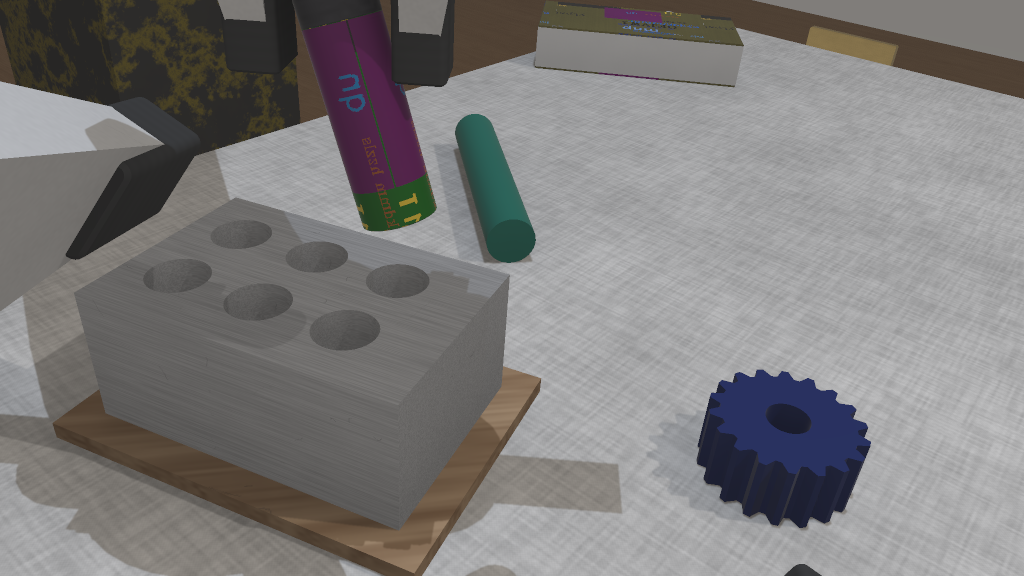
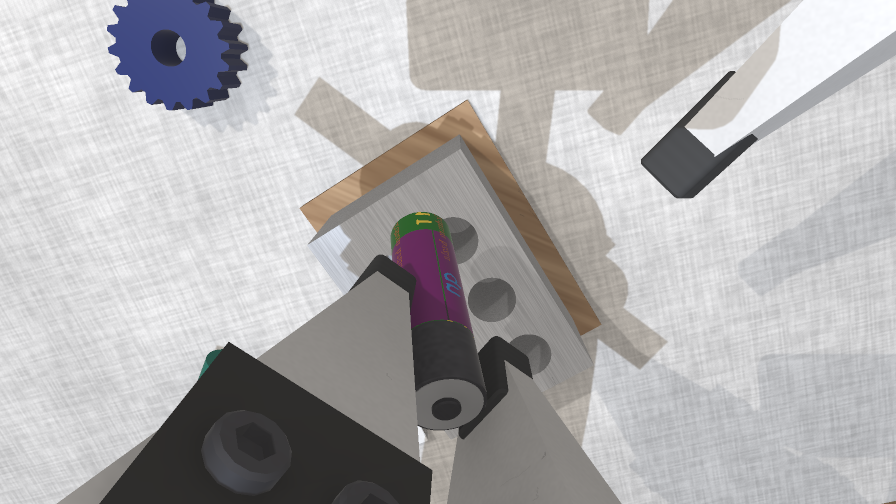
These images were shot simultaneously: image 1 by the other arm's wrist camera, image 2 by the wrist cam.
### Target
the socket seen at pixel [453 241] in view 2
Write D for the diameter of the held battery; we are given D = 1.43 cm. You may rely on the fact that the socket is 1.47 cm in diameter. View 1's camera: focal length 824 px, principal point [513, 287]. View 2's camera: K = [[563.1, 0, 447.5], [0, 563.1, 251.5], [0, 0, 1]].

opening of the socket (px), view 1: [345, 329]
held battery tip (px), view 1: [400, 218]
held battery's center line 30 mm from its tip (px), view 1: [353, 58]
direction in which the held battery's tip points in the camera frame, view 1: [0.23, 0.90, 0.37]
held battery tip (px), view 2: [420, 236]
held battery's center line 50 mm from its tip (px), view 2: [446, 405]
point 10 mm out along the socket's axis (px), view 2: [453, 252]
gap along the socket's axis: 29 mm
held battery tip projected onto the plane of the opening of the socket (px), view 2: [426, 206]
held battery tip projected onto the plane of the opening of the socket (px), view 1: [401, 344]

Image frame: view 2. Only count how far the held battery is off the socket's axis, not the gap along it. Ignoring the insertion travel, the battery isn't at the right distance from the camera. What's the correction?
Move it farther from the camera.

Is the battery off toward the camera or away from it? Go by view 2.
toward

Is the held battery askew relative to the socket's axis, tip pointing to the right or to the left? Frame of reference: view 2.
left

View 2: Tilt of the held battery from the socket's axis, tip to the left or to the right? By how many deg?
left, 9°

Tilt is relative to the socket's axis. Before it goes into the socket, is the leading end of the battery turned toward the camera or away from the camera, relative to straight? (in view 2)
toward

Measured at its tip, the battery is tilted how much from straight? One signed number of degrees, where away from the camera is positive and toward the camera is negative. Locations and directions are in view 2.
-17°
